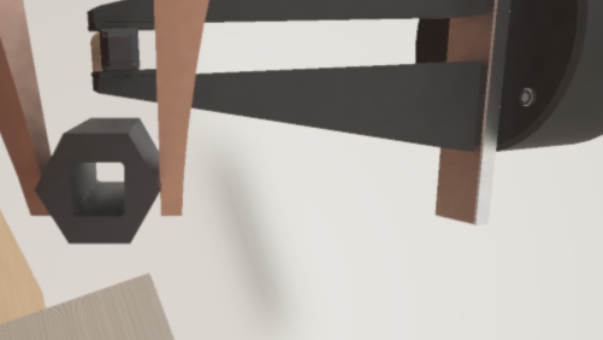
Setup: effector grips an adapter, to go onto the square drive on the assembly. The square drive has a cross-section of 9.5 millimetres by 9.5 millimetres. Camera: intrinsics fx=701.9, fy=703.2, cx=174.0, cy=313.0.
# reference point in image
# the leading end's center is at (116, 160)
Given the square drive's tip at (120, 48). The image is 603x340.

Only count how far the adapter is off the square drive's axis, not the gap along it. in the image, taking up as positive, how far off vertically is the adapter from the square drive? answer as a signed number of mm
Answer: -25.9 mm
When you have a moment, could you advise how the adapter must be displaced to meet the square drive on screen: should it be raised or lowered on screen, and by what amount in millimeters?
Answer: Raised, 25.9 mm
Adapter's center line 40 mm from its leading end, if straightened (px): (120, 184)
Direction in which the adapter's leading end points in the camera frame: [0.00, -0.33, 0.95]
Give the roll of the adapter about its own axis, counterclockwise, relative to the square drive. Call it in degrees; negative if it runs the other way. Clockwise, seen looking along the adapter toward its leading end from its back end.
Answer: -2.4
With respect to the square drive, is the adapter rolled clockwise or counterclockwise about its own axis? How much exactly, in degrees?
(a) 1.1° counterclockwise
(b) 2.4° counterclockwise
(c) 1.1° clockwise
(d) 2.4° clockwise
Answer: d
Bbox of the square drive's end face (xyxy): [102, 31, 137, 66]
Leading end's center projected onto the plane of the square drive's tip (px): (115, 158)
